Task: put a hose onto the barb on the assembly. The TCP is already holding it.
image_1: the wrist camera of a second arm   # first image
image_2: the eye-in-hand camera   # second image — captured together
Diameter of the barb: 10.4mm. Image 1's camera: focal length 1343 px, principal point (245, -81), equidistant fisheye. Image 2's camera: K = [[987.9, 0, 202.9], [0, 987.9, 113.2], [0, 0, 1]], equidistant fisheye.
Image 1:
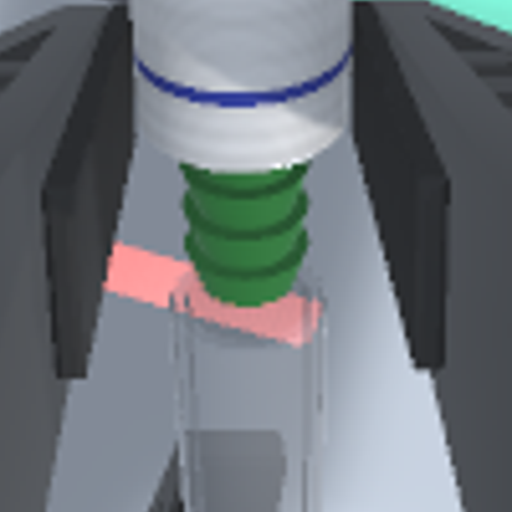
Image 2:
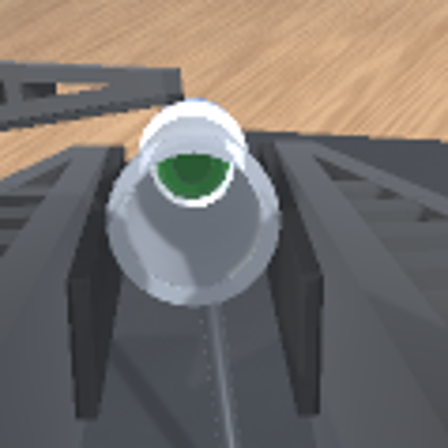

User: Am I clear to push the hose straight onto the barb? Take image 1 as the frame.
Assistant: Yes. It's lined up and straight, so guide it straight on.
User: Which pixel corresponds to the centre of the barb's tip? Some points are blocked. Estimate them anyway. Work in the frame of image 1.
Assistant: (247, 276)
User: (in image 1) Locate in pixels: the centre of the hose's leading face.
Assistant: (247, 298)
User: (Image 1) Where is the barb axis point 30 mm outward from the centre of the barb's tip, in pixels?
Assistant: (253, 504)
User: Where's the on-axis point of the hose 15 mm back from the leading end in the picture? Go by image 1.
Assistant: (250, 418)
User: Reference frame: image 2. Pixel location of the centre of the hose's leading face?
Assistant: (192, 166)
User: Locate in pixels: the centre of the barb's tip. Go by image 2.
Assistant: (192, 164)
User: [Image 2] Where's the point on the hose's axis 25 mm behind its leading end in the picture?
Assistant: (192, 185)
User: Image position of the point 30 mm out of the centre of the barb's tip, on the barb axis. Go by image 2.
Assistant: (192, 187)
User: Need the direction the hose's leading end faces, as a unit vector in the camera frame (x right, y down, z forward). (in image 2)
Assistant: [-0.01, -0.03, 1.00]
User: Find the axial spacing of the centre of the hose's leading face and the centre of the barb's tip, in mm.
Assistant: 2.5
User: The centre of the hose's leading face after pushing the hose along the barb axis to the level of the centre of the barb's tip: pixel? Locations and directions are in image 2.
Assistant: (192, 165)
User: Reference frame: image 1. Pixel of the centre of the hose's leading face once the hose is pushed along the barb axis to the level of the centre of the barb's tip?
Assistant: (247, 276)
